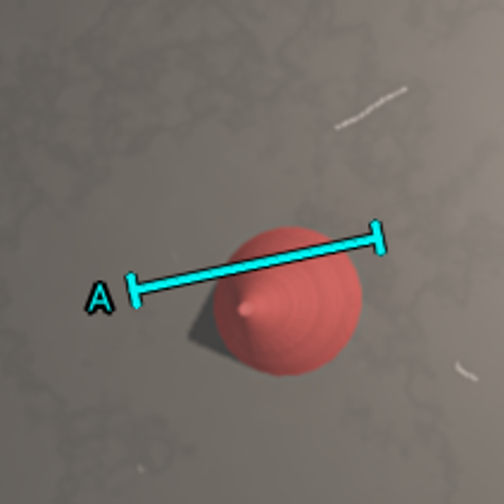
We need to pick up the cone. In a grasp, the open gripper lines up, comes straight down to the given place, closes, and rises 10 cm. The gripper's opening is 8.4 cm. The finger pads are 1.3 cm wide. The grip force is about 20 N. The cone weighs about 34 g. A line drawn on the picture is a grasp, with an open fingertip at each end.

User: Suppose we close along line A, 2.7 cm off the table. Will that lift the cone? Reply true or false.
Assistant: false
